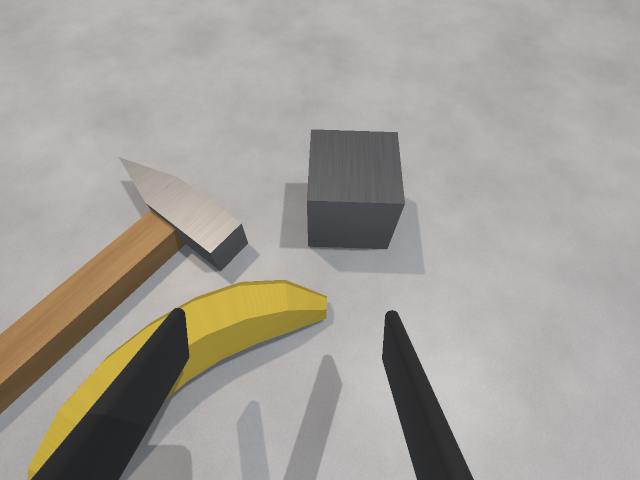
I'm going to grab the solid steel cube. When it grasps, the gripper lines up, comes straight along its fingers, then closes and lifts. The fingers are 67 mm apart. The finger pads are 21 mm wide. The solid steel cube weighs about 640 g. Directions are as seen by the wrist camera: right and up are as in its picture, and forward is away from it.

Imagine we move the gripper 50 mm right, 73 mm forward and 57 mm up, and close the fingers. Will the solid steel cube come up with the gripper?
No.
